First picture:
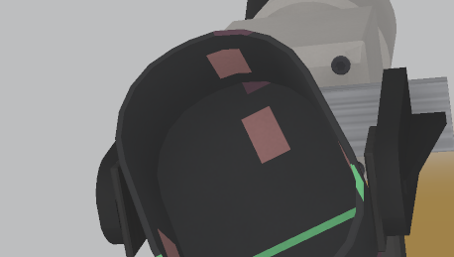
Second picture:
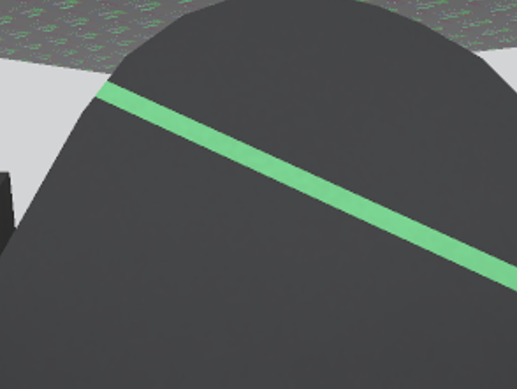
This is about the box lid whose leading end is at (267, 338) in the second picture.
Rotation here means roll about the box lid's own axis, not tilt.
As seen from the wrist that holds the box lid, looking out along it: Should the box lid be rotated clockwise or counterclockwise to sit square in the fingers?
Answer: Counterclockwise
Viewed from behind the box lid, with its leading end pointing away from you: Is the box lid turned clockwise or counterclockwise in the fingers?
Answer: Clockwise
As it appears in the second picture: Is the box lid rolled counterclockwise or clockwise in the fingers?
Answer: Clockwise
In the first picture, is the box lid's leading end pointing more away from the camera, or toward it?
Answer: Toward
